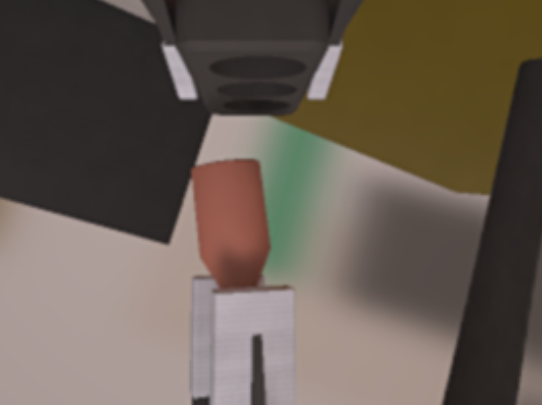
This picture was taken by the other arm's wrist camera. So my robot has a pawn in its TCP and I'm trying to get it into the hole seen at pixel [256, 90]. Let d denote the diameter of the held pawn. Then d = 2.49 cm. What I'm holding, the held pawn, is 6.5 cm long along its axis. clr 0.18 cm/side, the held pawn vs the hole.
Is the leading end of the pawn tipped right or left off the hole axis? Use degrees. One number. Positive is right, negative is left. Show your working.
Leading end at (225, 165)
30 mm back along its center line: (235, 250)
If it were straight, that would be at (224, 250)
The difference has a component of 10.4 px right
At about 2.86 px/mm, that's 10.4 / 2.86 = 3.6 mm
Its back end leans asin(3.6 / 30) = 7° that way, so its leading end points left
Answer: -7
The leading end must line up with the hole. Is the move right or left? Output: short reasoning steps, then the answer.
Leading end at (225, 165), hole at (256, 90)
Gap along the axis ≈ 26.0 mm
Pushed straight in, it lands at (225, 94)
Its miss has a component of 30.9 px left
Scale that way ≈ 2.78 px/mm
Offset = 30.9 / 2.78 = 11.1 mm
Answer: Right
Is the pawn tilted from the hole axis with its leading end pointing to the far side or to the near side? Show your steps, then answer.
If it were straight, the pawn would be seen about 87° from end-on
It's seen about 82° from end-on
Its back end leans 87 - 82 = 5° to the near side, so its leading end points to the far side
Answer: Far side
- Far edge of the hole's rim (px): (255, 97)
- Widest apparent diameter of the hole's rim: 81 px
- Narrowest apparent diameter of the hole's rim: 16 px
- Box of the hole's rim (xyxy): [216, 81, 297, 97]
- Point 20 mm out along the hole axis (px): (256, 146)
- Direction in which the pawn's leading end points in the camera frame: [-0.12, -0.97, 0.21]
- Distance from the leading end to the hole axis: 13.1 mm
